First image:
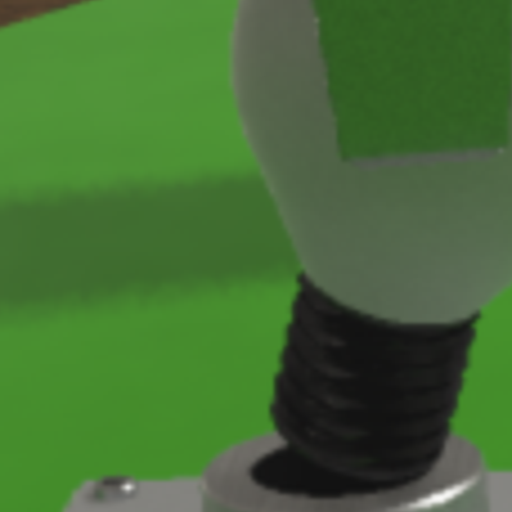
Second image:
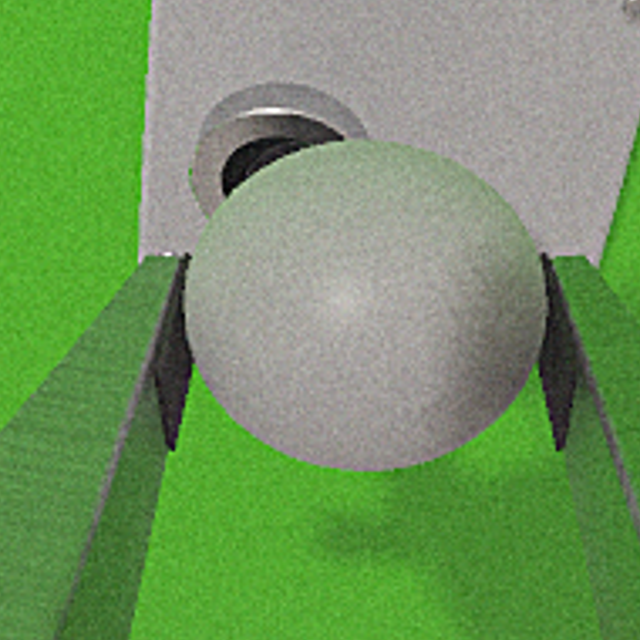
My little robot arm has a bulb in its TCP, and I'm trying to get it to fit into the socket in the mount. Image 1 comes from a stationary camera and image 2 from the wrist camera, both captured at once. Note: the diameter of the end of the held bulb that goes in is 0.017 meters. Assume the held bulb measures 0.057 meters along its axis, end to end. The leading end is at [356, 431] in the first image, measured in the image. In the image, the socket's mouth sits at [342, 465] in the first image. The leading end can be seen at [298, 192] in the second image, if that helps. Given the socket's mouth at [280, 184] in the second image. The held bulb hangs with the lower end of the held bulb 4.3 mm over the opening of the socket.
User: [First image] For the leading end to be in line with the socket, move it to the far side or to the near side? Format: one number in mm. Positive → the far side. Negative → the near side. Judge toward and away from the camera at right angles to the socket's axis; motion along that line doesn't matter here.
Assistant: 3
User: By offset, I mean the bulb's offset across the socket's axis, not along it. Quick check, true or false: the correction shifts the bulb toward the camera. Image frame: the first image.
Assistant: False
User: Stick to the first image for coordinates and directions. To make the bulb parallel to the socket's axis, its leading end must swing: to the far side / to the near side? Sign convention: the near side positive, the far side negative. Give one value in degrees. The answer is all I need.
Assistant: 14.6
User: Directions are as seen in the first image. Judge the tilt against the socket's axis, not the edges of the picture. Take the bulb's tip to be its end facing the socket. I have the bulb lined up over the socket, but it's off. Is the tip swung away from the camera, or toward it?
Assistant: Away from the camera.
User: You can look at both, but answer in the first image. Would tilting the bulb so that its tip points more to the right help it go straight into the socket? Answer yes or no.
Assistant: yes
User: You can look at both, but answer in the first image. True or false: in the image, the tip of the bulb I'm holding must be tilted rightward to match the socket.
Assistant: True
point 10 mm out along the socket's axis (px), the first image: [333, 363]
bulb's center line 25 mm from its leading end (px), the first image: [412, 196]
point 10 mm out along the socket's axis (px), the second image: [274, 224]
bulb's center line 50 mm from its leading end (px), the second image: [394, 352]
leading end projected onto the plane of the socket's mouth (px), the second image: [300, 176]
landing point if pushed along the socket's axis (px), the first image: [360, 475]
